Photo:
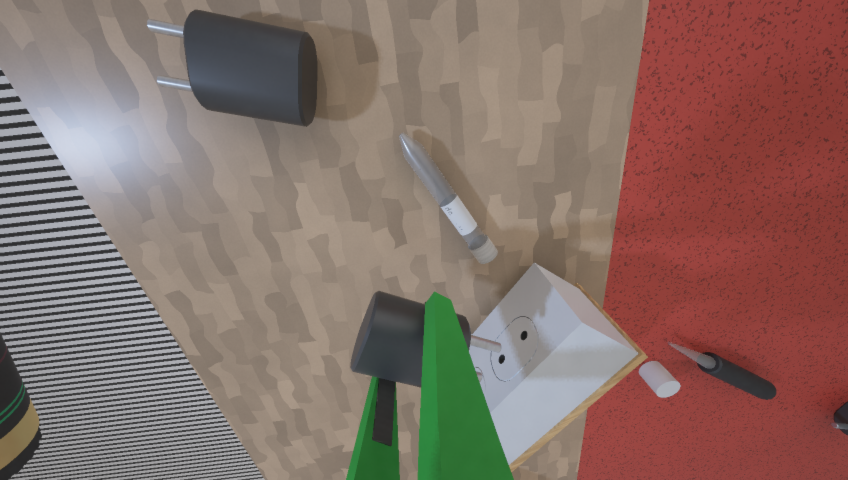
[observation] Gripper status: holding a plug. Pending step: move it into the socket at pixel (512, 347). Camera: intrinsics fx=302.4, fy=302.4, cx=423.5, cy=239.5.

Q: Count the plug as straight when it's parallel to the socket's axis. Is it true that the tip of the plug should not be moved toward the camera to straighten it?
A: Yes
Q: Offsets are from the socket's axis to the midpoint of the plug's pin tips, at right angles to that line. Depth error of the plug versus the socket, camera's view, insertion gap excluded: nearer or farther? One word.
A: nearer
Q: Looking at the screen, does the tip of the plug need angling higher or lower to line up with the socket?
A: Lower
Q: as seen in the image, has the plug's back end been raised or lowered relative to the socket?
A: it's been lowered.
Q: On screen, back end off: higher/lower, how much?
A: Lower, 8°
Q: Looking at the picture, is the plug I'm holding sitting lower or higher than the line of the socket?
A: lower
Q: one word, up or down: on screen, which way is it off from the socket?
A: down
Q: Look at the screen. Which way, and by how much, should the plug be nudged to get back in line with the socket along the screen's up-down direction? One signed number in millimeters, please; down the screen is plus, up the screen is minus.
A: -11.3 mm
